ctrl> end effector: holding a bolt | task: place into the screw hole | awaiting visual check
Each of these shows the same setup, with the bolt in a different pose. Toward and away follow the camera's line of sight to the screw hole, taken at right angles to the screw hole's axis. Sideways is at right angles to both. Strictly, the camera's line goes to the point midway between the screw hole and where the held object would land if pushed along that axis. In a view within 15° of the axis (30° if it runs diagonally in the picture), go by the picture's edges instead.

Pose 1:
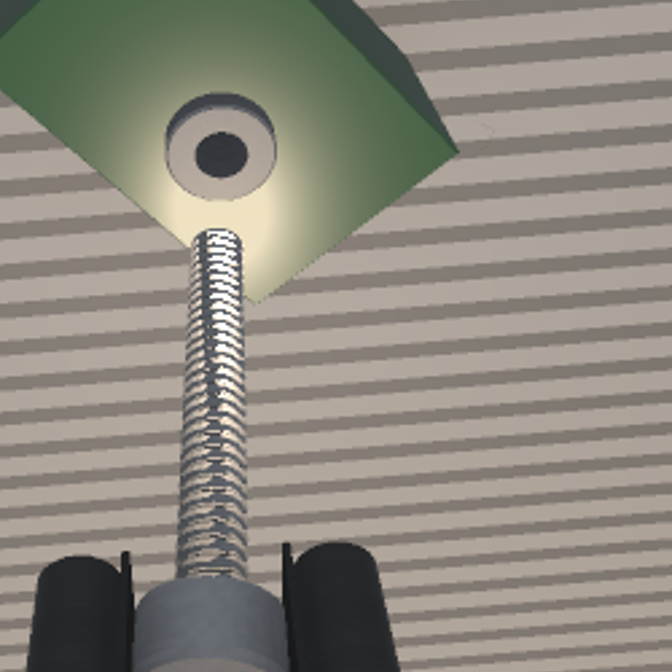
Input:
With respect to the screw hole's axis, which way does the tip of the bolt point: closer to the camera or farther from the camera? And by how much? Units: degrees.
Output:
7 deg closer
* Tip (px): (216, 245)

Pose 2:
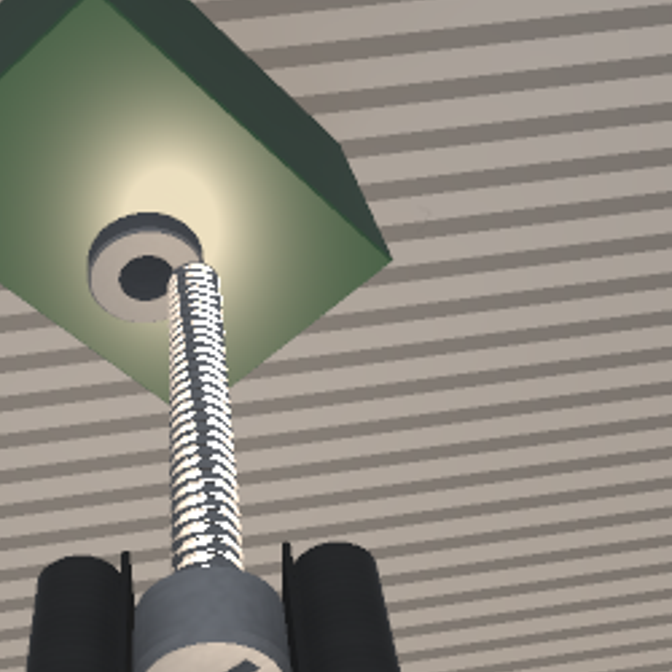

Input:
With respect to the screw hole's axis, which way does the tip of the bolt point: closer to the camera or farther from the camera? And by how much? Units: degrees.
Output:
0 deg
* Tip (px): (194, 281)

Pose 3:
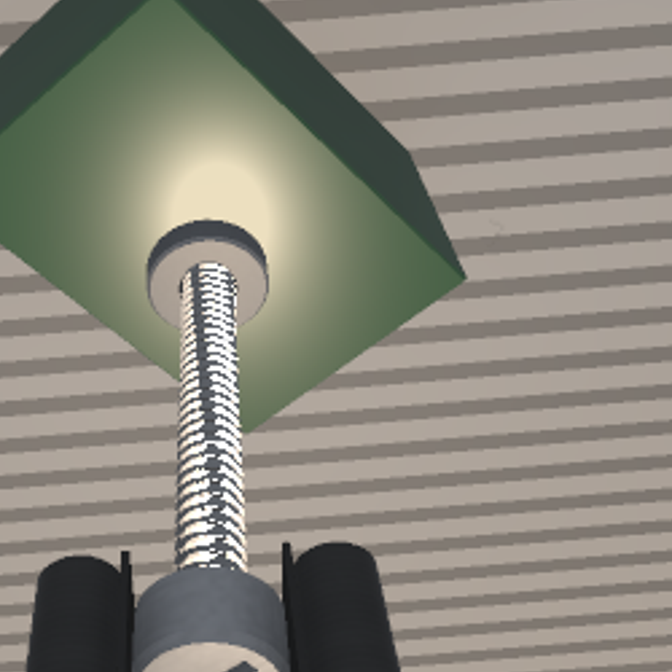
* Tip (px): (208, 280)

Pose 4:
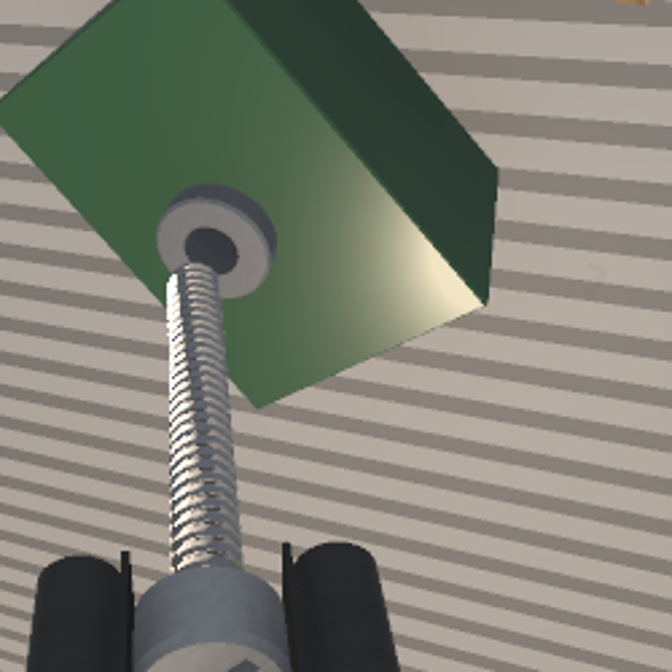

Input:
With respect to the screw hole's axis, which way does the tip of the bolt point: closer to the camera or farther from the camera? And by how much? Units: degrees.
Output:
8 deg farther
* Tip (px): (194, 281)

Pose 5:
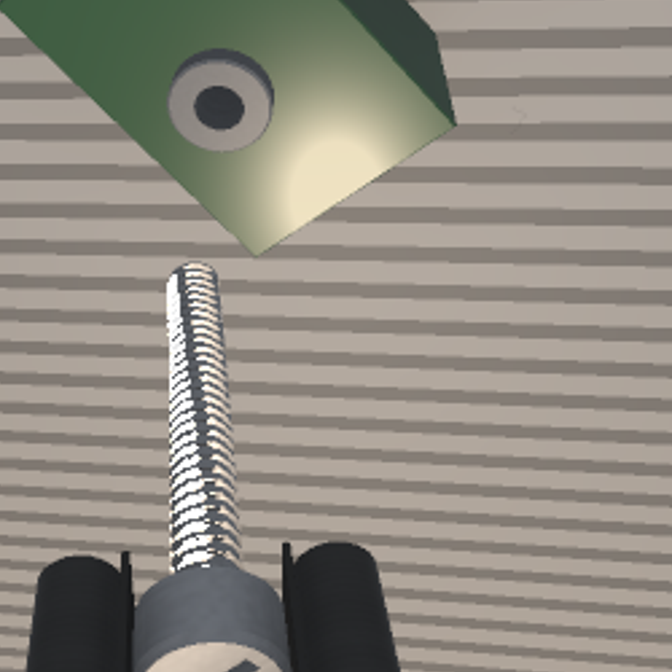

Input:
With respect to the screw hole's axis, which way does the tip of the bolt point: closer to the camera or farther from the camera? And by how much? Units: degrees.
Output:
3 deg farther
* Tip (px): (194, 281)

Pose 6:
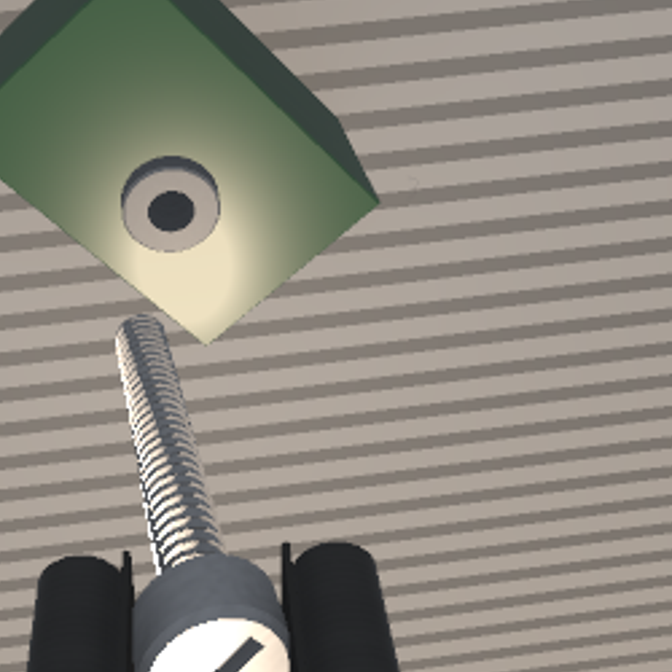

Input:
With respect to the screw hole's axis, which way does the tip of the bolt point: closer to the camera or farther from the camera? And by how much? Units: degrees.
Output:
7 deg farther
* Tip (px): (140, 336)

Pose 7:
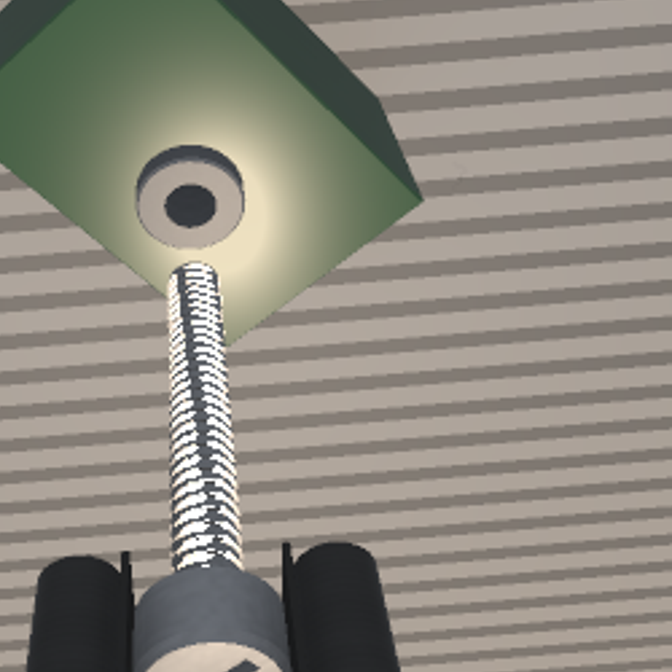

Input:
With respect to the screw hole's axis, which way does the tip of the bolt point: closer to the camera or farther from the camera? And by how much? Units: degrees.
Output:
0 deg
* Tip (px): (194, 281)

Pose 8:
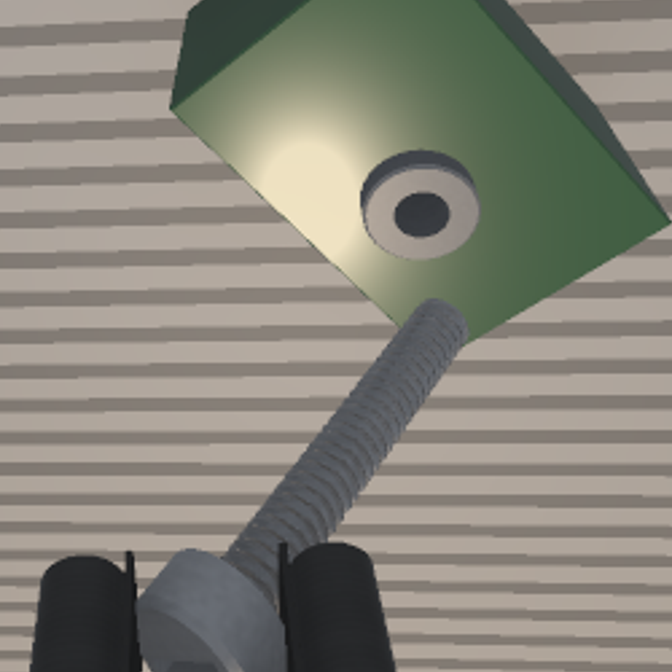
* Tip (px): (443, 321)
